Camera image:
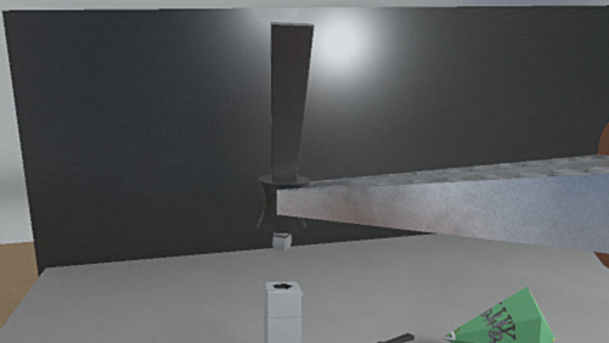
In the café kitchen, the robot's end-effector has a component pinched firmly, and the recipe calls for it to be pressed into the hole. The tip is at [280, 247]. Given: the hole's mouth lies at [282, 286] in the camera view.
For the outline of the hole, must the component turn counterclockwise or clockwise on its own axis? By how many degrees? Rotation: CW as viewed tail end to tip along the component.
Can't tell exactly from this view: probably between 18° clockwise and 13° counterclockwise. A closer look or another angle would help.
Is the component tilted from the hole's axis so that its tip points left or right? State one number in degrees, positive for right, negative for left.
-2
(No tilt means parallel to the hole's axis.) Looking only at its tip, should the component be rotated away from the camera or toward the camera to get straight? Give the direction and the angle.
Toward the camera, 15°
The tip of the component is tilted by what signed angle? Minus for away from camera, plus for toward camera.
-15°
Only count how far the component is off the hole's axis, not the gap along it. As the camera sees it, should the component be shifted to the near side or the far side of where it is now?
the near side
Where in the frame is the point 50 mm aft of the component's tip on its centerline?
[291, 36]
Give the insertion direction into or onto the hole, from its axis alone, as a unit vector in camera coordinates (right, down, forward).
[-0.01, 0.98, 0.21]
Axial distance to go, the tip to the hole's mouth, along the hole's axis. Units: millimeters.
9.4 mm
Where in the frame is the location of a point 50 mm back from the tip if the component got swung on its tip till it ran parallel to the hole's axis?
[281, 36]
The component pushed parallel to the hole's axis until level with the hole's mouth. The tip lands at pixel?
[280, 283]
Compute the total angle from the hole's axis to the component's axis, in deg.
15°
